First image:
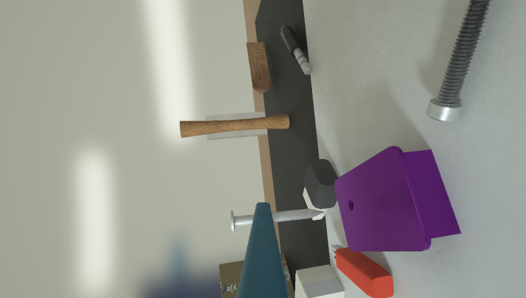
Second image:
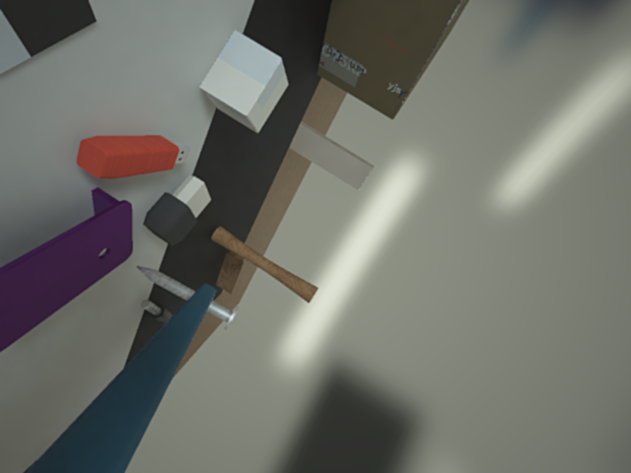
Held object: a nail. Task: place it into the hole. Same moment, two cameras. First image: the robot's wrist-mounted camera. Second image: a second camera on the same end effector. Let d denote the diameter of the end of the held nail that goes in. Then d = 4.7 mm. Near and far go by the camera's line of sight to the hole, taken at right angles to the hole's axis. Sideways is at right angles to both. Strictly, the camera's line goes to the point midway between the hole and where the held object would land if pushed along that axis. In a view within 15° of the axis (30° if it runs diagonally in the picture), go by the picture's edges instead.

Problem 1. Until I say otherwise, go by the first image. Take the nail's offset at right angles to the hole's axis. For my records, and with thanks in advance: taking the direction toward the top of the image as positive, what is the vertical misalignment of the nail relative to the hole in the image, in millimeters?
-1 mm
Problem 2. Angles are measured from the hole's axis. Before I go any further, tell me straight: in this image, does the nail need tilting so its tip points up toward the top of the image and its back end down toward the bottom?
Yes
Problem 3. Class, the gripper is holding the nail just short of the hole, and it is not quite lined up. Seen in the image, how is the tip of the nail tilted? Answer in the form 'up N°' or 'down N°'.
down 2.0°
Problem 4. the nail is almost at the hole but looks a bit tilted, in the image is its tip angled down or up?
its tip is angled down.
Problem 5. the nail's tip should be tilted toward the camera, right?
no
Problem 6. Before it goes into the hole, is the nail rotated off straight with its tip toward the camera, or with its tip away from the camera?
It's rotated with its tip toward the camera.
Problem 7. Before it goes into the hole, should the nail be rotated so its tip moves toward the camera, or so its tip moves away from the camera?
It should be rotated so its tip moves away from the camera.
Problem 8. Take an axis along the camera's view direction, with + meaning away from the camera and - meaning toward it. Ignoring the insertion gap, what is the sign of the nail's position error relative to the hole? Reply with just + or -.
+
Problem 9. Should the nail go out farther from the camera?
No
